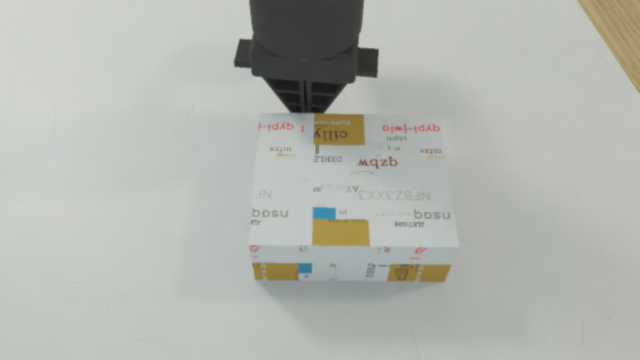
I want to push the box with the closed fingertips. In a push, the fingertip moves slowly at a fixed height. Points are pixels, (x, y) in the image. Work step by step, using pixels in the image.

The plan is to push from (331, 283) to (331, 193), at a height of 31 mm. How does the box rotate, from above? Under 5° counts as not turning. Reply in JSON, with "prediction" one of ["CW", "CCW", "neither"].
Center of mass: (349, 195)
Looking along the push, its line passes 13 mm left of the center of mass.
Pushing on the left turns it clockwise.
Answer: {"prediction": "CW"}
